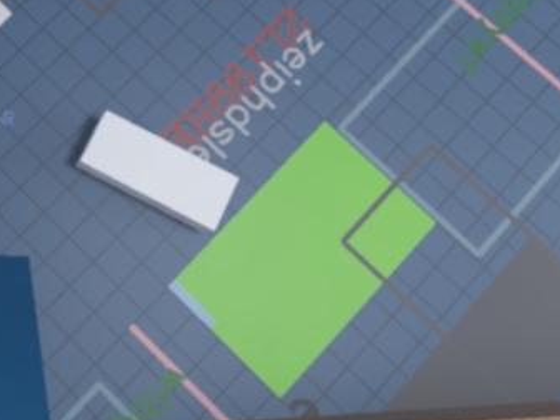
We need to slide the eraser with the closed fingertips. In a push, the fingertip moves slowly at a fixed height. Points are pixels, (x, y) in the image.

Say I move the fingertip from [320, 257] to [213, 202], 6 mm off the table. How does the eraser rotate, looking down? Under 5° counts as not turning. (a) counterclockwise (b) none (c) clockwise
b
